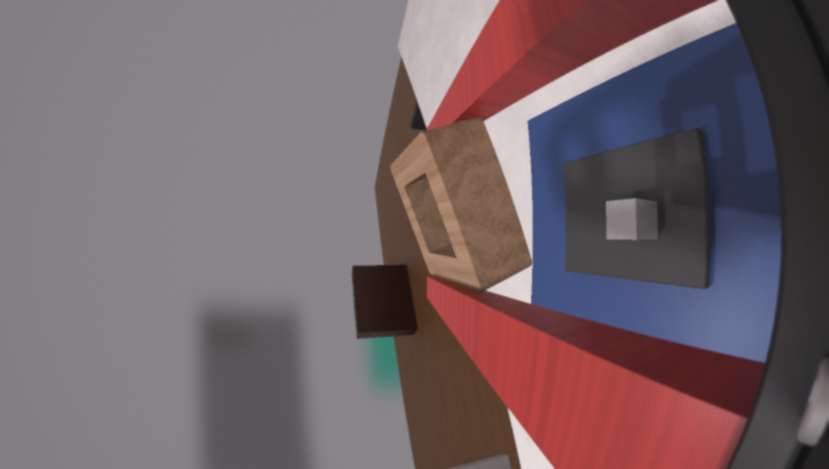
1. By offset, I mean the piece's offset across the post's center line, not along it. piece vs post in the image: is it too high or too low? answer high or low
high

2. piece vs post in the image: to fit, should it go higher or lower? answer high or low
low

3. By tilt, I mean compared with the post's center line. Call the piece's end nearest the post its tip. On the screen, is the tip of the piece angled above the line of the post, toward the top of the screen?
Yes

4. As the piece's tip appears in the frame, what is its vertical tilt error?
Tip tilted up

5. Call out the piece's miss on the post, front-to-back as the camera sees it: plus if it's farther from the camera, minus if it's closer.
-6.9 mm
